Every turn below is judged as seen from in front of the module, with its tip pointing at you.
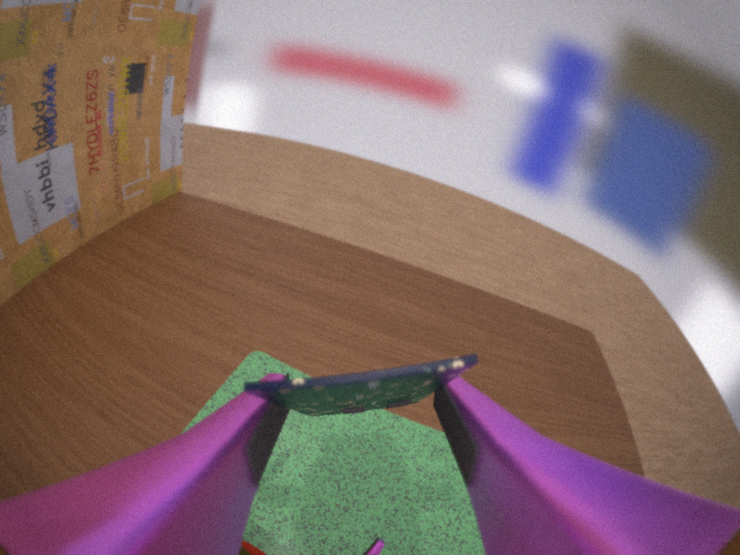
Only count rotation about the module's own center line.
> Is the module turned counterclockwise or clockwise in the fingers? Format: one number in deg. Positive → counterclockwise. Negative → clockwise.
-7.7
